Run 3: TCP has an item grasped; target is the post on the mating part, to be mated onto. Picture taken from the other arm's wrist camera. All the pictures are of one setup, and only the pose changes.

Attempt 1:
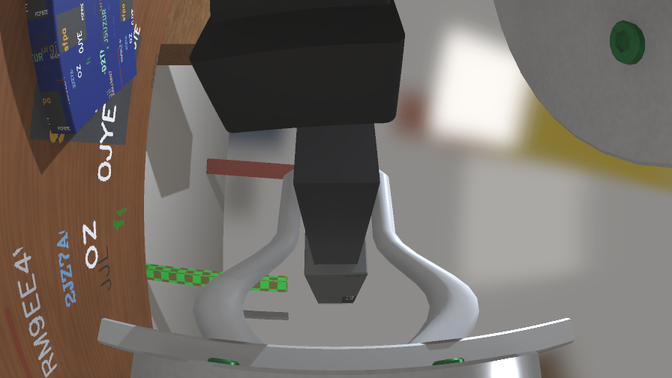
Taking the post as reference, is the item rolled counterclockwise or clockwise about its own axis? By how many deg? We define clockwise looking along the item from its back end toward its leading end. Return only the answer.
0°
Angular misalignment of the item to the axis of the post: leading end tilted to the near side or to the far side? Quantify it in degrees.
Near side, 1°
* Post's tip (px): (336, 146)

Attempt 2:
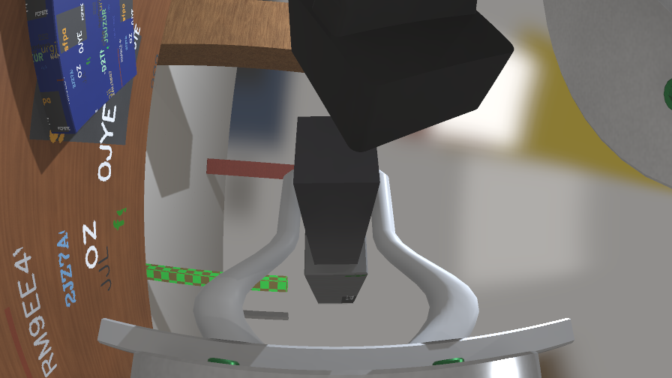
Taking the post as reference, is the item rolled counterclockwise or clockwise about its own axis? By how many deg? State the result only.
Counterclockwise, 25°
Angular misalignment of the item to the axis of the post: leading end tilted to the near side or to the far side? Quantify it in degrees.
Far side, 3°
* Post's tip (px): (336, 146)
